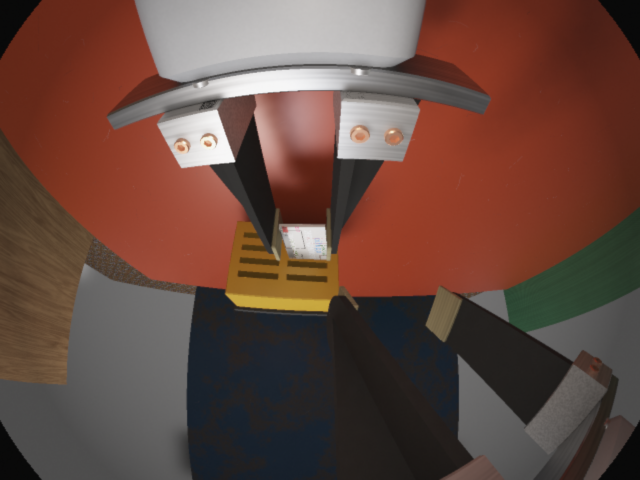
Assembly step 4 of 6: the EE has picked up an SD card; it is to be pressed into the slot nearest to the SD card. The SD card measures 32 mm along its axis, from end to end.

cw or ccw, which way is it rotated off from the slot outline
cw
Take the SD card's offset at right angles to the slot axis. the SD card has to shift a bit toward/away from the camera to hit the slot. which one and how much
toward, 1.9 mm
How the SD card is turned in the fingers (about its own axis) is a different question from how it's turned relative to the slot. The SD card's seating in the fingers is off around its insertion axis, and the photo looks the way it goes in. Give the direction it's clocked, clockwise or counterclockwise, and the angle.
clockwise, 4°
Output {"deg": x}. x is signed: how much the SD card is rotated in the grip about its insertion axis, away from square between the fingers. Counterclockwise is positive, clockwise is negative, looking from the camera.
{"deg": -4}
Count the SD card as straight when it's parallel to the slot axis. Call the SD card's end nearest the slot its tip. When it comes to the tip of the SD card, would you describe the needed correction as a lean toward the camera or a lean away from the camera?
Away
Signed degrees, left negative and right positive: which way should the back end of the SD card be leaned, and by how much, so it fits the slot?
+14°
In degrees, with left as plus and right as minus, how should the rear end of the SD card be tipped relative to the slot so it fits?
-14°
